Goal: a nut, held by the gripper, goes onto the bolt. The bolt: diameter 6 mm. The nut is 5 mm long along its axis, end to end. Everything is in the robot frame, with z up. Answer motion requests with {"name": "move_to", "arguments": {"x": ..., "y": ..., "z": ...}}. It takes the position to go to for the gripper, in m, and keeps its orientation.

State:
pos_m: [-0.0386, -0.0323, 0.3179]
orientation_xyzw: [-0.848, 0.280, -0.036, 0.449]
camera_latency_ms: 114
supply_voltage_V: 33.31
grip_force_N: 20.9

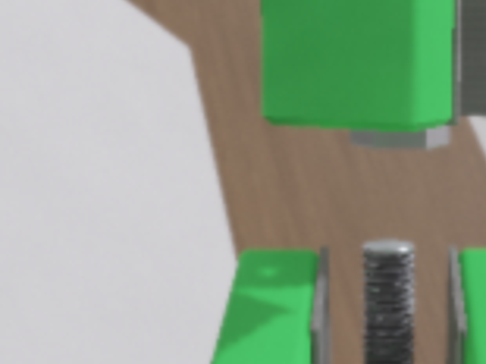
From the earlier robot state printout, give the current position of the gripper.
[-0.0386, -0.0323, 0.3179]
